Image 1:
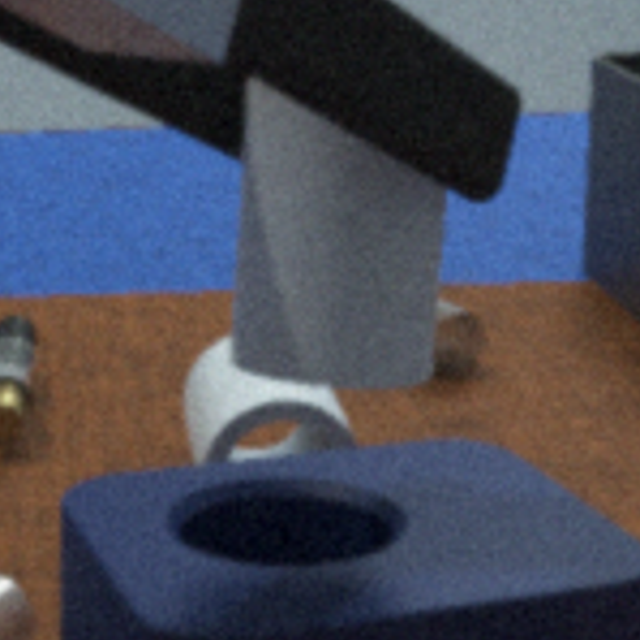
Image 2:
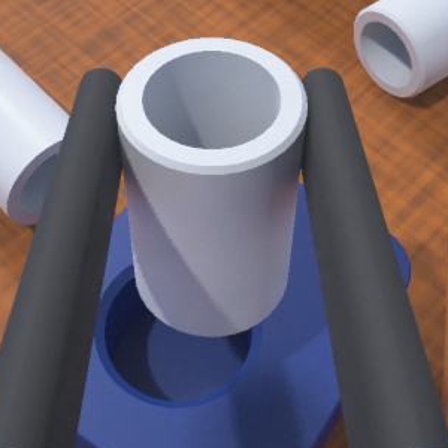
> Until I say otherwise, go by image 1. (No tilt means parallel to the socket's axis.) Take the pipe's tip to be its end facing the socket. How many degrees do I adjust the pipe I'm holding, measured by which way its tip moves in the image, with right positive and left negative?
3°
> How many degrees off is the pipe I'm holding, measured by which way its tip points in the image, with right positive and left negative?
-3°
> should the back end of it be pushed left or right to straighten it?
left
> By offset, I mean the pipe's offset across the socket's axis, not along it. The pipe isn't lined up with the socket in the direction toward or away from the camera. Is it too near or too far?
Too near
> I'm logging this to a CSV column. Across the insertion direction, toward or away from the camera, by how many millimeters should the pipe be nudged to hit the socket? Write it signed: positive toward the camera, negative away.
-3.4
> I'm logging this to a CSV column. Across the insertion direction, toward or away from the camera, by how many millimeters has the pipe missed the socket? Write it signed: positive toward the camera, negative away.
3.4
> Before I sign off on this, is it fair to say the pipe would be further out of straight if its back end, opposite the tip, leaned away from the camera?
Yes
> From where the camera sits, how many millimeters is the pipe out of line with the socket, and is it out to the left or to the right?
5.9 mm, to the right
